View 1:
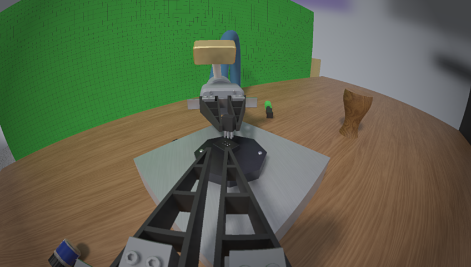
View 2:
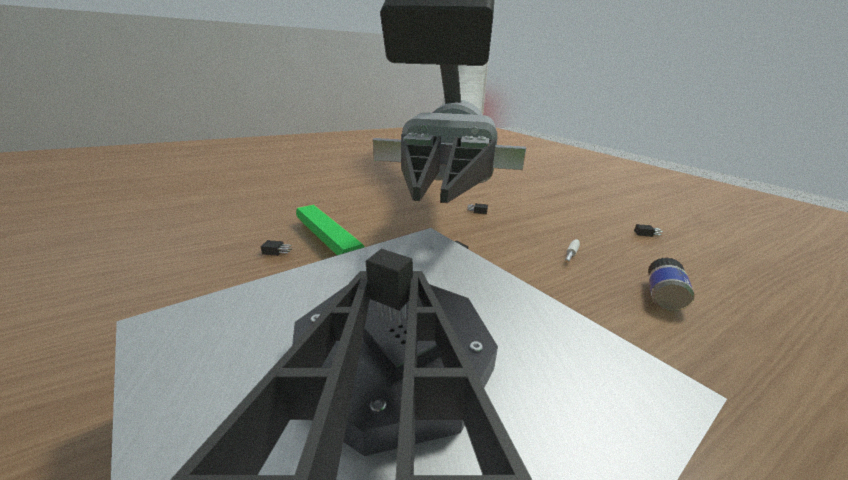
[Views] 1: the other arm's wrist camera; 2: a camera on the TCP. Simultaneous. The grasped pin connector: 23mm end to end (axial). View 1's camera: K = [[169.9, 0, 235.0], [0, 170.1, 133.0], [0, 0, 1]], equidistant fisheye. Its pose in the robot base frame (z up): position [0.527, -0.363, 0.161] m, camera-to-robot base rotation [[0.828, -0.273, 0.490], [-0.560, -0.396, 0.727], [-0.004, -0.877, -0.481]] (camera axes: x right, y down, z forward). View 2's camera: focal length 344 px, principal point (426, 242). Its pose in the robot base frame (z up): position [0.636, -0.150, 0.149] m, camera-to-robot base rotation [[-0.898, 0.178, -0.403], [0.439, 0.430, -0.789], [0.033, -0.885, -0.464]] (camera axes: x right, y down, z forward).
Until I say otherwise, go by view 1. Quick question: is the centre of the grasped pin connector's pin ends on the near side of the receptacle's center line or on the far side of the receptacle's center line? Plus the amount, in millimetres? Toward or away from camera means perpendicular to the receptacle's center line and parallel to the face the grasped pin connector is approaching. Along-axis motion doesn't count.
far side, 0.8 mm

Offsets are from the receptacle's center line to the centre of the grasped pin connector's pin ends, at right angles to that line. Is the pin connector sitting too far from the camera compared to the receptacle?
Yes

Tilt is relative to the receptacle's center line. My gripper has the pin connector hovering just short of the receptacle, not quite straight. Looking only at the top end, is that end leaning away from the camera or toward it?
Away from the camera.

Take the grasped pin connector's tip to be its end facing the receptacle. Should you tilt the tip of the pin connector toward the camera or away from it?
away

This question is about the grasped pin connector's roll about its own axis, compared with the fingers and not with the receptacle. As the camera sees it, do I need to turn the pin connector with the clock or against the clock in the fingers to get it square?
against

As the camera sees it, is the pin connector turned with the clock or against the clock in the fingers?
with

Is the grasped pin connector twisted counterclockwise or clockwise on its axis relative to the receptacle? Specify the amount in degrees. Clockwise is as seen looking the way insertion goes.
counterclockwise, 24°

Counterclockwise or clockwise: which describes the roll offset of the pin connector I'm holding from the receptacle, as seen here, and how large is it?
Counterclockwise, 24°.
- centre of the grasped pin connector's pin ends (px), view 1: (228, 137)
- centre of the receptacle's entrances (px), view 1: (225, 144)
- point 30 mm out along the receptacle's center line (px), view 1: (225, 117)
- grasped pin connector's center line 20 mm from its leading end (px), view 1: (228, 118)
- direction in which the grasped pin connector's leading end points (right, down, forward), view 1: [-0.01, 0.90, 0.43]
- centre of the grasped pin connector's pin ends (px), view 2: (392, 316)
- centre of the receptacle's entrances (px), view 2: (401, 333)
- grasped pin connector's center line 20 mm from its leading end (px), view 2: (389, 267)
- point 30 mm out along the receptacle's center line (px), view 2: (401, 258)
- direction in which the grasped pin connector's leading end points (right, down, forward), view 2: [-0.01, 0.86, 0.51]
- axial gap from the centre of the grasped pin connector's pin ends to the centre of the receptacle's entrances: 7.7 mm
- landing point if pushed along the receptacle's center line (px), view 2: (392, 334)
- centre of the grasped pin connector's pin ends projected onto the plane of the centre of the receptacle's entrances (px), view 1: (228, 143)

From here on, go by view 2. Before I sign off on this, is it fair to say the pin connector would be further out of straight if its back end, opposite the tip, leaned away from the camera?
No

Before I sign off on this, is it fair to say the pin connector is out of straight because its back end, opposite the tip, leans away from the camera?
No

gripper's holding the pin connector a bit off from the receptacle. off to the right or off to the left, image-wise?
to the left

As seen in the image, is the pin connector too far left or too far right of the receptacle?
Too far left
